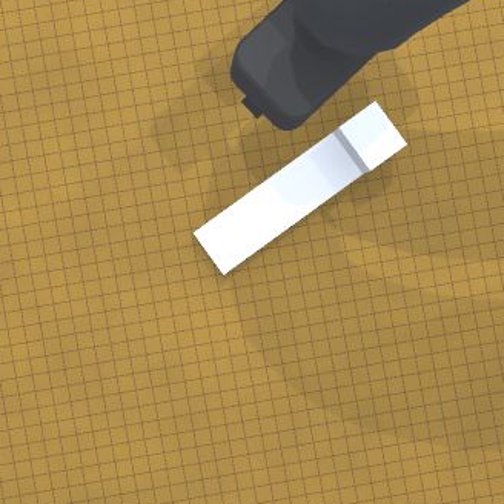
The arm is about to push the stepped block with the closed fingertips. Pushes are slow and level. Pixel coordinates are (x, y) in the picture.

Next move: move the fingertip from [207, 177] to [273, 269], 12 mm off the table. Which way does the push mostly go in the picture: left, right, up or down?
down

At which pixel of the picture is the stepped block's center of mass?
[313, 177]

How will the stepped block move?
It slides, and turns counterclockwise by about 35° (seen from above).
